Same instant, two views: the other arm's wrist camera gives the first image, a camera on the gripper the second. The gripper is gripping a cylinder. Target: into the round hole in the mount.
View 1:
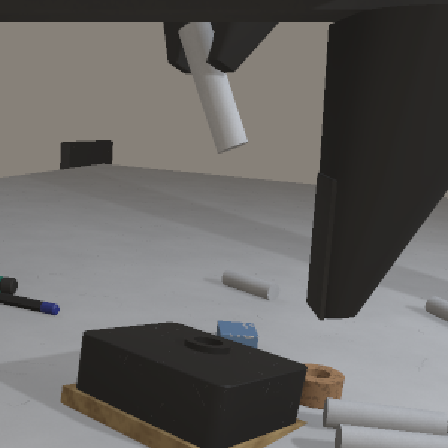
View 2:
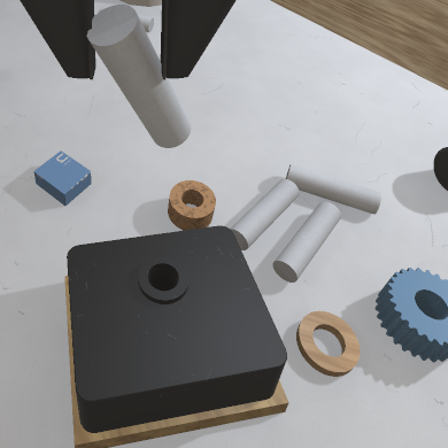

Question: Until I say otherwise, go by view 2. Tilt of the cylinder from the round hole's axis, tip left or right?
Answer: Right
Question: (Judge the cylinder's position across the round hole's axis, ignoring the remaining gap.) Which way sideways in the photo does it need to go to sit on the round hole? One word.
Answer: right
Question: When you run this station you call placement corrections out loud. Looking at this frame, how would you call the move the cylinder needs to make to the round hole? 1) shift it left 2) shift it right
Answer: 2
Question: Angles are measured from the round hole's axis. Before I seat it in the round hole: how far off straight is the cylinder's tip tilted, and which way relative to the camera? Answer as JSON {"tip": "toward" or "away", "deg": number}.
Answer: {"tip": "away", "deg": 22}
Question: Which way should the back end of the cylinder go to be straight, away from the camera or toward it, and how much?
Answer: Away from the camera, 22 degrees.
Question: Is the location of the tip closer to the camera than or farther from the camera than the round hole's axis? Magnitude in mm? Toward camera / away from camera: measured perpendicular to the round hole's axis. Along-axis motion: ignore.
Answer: Closer, 4.1 mm
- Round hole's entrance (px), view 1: (208, 341)
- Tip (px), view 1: (232, 147)
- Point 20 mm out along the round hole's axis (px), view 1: (216, 295)
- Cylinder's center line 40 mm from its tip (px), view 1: (200, 47)
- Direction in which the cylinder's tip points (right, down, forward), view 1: [0.33, 0.93, 0.16]
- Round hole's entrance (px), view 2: (163, 276)
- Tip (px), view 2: (171, 130)
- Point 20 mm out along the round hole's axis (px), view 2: (165, 245)
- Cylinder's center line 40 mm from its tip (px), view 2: (124, 46)
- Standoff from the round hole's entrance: 79.6 mm
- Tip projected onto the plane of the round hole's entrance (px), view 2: (160, 285)
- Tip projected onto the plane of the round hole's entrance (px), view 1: (199, 340)
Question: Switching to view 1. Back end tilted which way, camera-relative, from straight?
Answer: Away from the camera.
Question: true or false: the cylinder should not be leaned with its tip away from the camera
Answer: false
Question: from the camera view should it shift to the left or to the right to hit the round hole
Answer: to the right
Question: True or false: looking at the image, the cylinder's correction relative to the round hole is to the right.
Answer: True
